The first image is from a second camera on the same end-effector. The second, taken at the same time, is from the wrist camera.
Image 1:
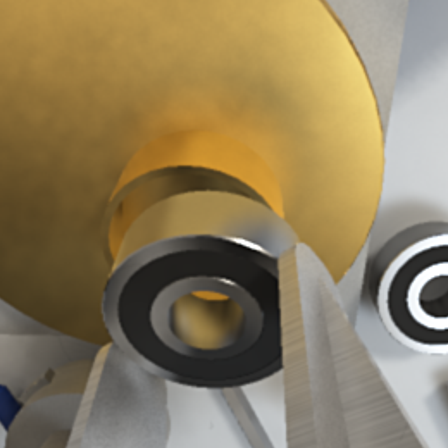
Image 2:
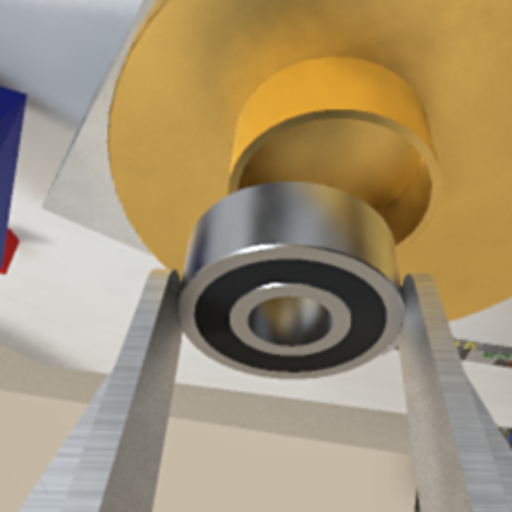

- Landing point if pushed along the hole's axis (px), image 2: [292, 202]
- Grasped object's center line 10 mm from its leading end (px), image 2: [290, 297]
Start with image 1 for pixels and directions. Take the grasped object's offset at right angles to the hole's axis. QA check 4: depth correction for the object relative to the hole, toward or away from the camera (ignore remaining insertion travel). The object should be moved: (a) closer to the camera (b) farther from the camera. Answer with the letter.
b
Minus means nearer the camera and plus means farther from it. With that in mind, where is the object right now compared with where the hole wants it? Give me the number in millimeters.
-7.4 mm
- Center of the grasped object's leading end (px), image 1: [212, 273]
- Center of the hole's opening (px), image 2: [333, 200]
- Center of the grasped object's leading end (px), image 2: [291, 260]
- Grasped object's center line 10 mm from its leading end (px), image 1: [209, 301]
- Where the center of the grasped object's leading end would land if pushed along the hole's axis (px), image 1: [218, 229]
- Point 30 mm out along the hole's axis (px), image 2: [338, 303]
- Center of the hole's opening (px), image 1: [192, 248]
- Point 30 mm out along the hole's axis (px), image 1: [177, 327]
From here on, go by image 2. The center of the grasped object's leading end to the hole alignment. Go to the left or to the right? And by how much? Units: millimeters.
Right, 9.6 mm
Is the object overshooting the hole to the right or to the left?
left
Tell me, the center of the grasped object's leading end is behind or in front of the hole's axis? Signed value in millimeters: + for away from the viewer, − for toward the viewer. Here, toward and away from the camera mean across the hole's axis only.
0.4
